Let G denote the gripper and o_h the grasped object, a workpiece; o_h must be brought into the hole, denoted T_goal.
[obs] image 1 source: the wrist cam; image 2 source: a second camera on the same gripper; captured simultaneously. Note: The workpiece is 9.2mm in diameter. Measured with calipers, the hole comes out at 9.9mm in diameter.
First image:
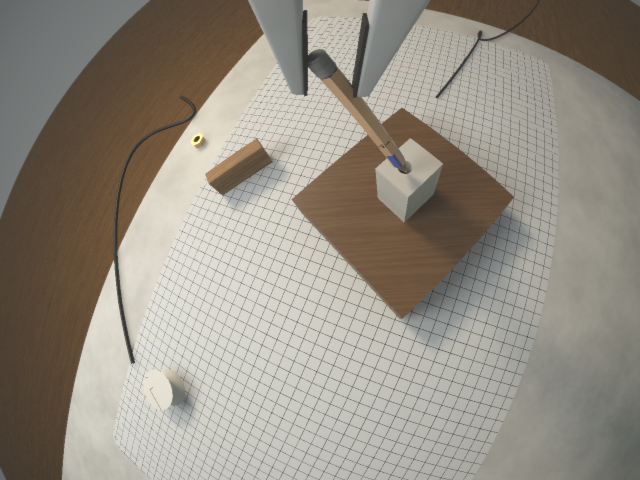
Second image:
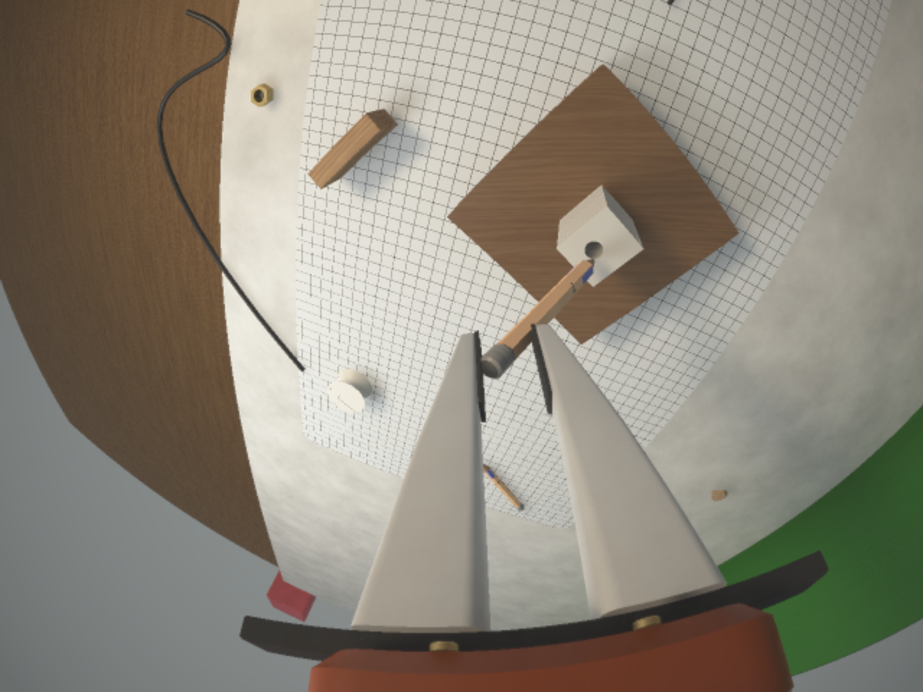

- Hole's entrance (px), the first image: (404, 167)
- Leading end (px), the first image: (405, 172)
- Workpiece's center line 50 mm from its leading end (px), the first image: (372, 125)
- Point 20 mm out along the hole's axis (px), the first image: (406, 149)
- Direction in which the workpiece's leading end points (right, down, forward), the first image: [0.56, 0.27, 0.78]
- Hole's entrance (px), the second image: (594, 250)
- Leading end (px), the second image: (594, 259)
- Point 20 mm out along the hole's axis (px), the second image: (595, 267)
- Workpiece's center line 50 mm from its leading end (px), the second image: (553, 302)
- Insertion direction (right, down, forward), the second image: [0.24, -0.59, 0.77]
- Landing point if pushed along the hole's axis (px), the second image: (594, 258)
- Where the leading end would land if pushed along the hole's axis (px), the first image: (405, 173)
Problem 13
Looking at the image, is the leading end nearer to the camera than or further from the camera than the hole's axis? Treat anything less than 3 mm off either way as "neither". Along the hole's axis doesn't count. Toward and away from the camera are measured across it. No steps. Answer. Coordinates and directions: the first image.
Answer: Nearer
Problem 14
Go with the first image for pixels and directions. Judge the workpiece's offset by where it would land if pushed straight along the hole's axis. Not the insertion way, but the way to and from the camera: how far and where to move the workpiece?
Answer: 4 mm farther from the camera
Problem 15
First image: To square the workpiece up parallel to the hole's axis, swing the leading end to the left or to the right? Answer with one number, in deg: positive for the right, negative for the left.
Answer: -22
